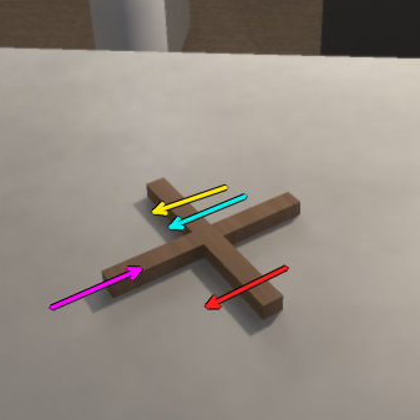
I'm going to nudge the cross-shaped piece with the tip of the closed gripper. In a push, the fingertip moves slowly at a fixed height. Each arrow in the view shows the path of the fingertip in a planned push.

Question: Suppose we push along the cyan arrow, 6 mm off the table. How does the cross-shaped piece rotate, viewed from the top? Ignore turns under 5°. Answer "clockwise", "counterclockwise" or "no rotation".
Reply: counterclockwise
